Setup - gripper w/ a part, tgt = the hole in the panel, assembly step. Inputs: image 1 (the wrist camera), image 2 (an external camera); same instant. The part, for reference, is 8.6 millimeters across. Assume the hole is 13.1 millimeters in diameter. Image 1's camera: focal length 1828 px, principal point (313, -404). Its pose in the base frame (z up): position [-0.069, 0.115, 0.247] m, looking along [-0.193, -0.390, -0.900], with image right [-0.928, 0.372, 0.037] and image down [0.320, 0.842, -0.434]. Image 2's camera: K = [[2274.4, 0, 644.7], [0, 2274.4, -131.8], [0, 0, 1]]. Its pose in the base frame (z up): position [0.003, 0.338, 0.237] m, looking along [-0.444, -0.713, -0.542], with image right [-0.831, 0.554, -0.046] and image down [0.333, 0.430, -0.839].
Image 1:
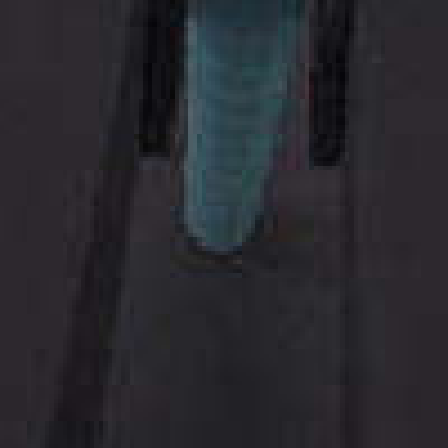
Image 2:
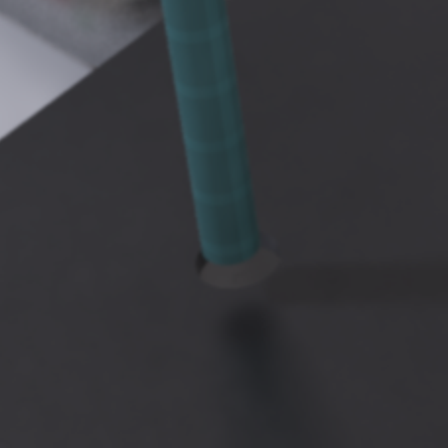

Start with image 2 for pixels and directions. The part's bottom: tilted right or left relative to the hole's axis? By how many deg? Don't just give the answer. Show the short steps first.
Bottom at (231, 246)
30 mm back along its center line: (206, 84)
If it were straight, that would be at (200, 87)
The difference has a component of 6.2 px right
At about 7.2 px/mm, that's 6.2 / 7.2 = 0.9 mm
Its tail end leans asin(0.9 / 30) = 2° that way, so its bottom points left
=> Left, 2°

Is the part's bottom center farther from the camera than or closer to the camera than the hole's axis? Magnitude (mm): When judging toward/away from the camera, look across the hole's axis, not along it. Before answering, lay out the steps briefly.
Bottom at (231, 246), hole at (238, 258)
Gap along the axis ≈ 8.0 mm
Pushed straight in, it lands at (239, 285)
Its miss has a component of 26.7 px closer to the camera
Scale that way ≈ 4.4 px/mm
Offset = 26.7 / 4.4 = 6.1 mm
=> Closer, 6.1 mm

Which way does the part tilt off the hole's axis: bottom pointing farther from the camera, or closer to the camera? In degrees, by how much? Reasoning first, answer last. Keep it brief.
If it were straight, the part would be seen about 49° from end-on
It's seen about 50° from end-on
Its tail end leans 50 - 49 = 1° farther from the camera, so its bottom points closer to the camera
=> Closer, 1°
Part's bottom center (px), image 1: (220, 214)
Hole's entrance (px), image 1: (223, 173)
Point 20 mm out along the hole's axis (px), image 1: (222, 148)
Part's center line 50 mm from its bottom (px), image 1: (230, 138)
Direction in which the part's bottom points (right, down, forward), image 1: [-0.06, 0.45, 0.89]
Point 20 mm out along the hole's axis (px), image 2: (218, 158)
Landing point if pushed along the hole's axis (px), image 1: (221, 222)
